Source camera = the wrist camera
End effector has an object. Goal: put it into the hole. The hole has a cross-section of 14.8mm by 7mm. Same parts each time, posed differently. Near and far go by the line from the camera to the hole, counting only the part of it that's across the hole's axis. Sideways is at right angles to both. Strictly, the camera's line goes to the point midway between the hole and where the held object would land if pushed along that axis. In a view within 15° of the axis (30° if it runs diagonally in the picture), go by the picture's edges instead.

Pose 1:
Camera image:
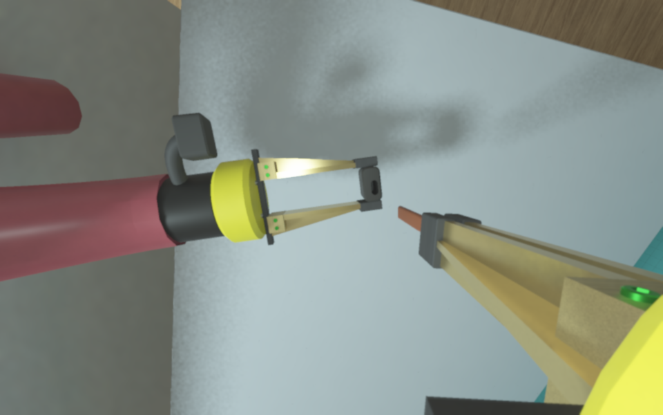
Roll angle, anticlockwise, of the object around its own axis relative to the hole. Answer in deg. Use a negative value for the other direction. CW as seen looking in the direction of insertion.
-7
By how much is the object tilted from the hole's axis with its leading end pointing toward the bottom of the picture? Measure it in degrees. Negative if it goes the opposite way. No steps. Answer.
2
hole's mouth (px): (374, 187)
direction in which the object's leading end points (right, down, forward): [0.02, -0.12, 0.99]

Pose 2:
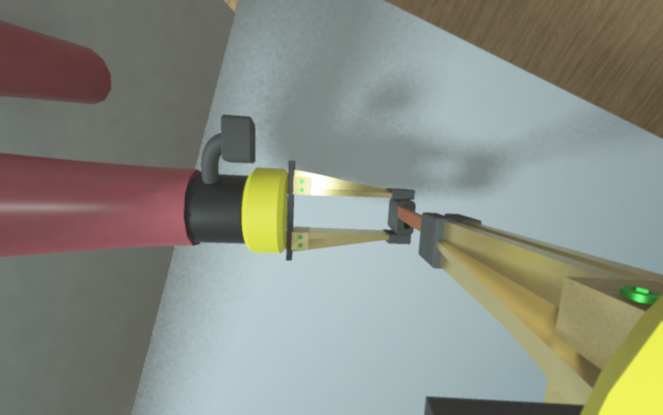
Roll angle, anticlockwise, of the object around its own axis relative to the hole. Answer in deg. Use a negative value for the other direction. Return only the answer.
6
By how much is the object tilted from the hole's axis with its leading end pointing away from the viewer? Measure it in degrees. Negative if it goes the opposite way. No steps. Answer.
0
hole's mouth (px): (407, 221)
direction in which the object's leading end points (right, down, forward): [0.02, -0.12, 0.99]

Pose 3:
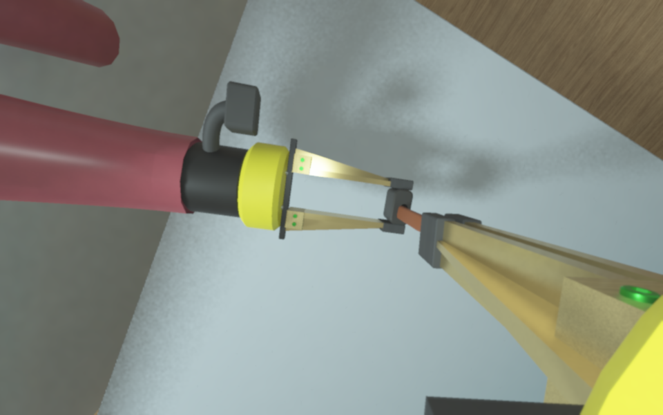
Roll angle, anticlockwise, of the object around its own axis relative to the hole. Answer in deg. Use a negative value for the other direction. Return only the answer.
-2
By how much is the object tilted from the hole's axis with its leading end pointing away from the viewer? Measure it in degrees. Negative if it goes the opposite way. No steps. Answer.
0
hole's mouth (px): (403, 211)
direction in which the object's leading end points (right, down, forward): [0.02, -0.12, 0.99]

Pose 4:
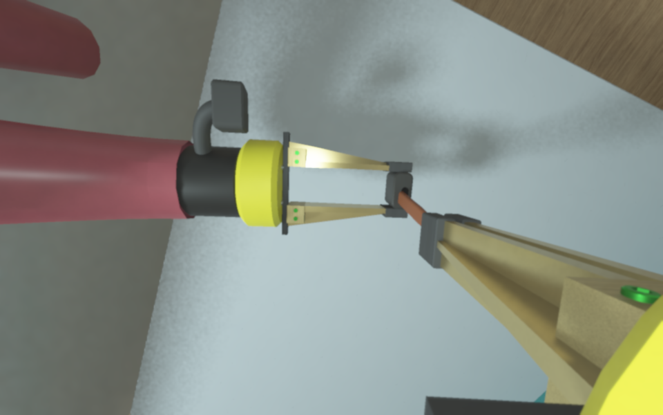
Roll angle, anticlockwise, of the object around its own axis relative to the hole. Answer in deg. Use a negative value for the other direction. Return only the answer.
0
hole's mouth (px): (404, 194)
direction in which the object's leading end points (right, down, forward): [0.02, -0.27, 0.96]

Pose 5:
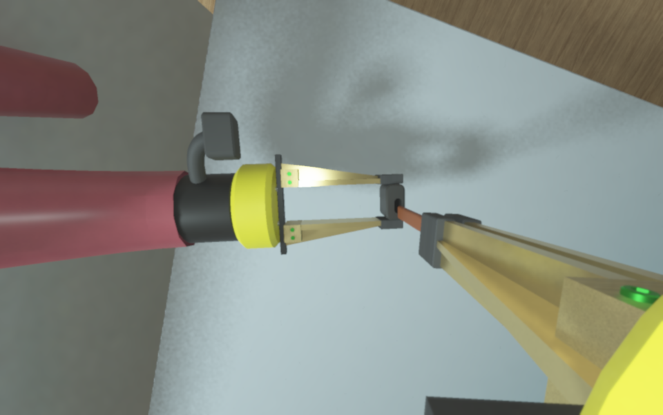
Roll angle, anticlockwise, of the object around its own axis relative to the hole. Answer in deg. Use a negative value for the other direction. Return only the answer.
1
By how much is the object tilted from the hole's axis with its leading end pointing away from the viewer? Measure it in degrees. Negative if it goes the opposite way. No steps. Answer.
0
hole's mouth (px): (398, 205)
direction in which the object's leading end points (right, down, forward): [0.02, -0.12, 0.99]

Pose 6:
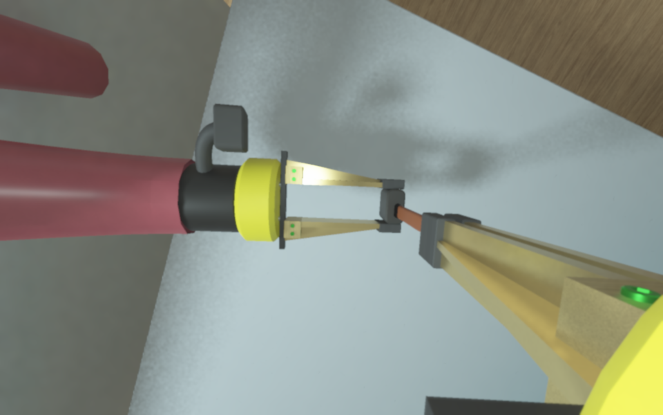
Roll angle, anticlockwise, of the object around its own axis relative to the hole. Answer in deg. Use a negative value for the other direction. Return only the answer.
0
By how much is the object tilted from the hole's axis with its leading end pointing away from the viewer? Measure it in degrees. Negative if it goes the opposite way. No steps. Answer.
0
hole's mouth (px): (397, 210)
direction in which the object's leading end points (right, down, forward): [0.02, -0.12, 0.99]

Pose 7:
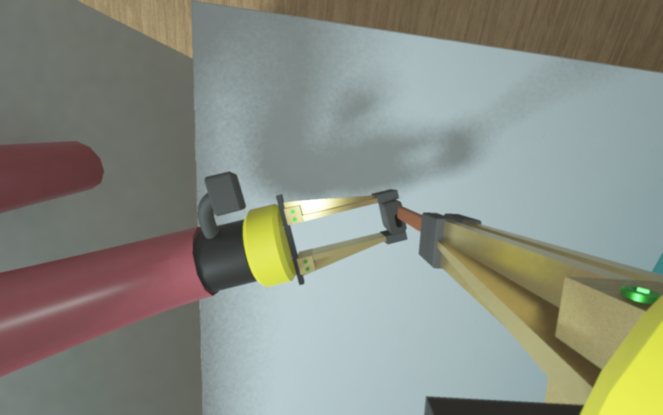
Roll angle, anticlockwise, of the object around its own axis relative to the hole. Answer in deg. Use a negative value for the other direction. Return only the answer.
-16
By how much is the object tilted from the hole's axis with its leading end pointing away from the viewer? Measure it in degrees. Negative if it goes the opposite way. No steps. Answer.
0
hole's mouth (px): (398, 220)
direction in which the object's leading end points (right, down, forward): [0.02, -0.12, 0.99]

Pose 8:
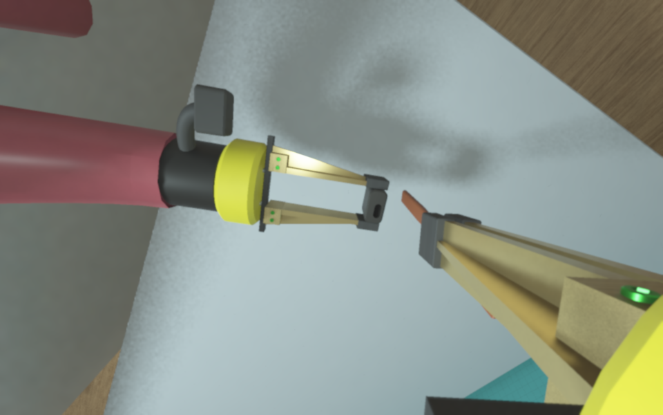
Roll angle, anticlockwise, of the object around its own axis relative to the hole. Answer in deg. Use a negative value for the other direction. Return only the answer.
7
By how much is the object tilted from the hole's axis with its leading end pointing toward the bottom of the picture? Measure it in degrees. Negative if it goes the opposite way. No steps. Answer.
0
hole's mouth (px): (377, 211)
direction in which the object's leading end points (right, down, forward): [0.05, -0.28, 0.96]
